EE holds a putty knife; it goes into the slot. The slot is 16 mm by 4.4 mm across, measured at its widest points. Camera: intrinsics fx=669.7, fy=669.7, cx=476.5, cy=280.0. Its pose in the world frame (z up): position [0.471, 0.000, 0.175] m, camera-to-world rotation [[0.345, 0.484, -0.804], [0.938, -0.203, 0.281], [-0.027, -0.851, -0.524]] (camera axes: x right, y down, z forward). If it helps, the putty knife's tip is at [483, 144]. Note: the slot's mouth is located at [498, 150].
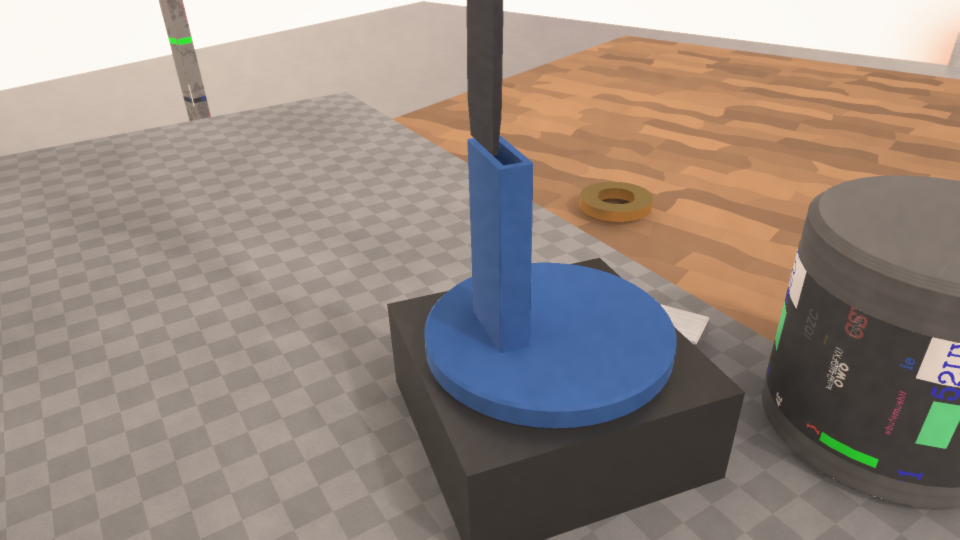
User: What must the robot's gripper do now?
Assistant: Move the putty knife 3.1 mm right and 4.2 mm to the far side. Then guide it straight in.
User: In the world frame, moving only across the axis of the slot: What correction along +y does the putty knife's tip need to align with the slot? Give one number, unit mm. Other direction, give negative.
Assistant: 4.4
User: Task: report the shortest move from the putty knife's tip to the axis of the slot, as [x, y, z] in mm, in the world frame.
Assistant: [-2.8, 4.4, 0.0]
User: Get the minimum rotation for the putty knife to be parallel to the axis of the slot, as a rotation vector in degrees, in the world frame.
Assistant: [1, -1, 0]
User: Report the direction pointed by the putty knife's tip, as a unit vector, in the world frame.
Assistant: [-0.02, -0.02, -1.00]
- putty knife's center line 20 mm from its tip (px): [484, 43]
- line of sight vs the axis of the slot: 69°
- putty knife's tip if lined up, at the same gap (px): [498, 137]
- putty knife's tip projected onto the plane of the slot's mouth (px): [484, 158]
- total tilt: 2°
